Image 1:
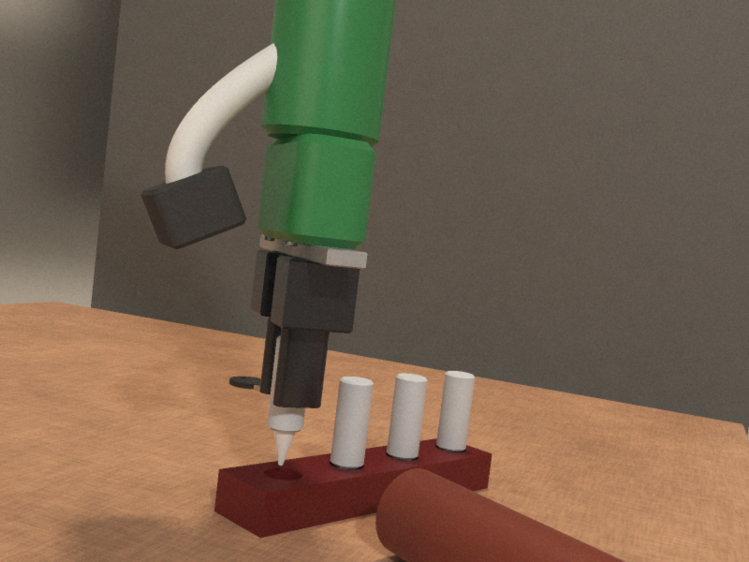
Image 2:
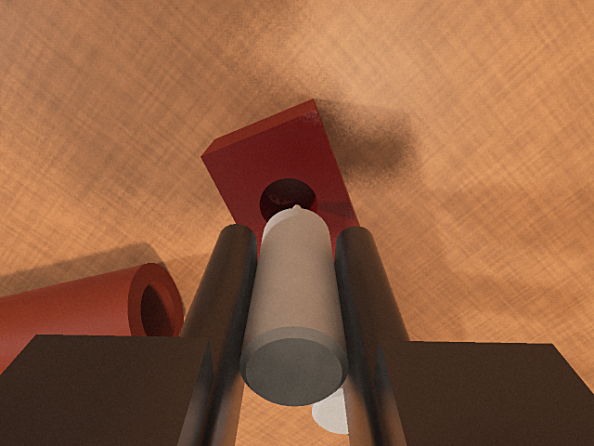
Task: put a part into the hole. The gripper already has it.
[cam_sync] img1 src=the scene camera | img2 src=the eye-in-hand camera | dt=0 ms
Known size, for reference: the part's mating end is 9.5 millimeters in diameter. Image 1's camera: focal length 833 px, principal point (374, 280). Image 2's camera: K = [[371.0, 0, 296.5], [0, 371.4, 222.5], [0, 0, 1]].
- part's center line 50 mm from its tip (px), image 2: (294, 354)
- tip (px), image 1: (280, 464)
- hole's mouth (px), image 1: (283, 474)
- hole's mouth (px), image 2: (288, 205)
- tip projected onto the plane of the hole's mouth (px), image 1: (279, 472)

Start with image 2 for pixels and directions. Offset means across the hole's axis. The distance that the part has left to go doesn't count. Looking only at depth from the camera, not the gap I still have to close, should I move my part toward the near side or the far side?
Toward the far side.

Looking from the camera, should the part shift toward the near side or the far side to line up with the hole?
Far side
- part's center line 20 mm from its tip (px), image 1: (286, 417)

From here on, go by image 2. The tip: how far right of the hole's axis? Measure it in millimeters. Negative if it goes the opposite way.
2.2
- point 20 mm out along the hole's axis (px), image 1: (288, 426)
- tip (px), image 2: (296, 208)
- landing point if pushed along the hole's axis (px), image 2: (297, 203)
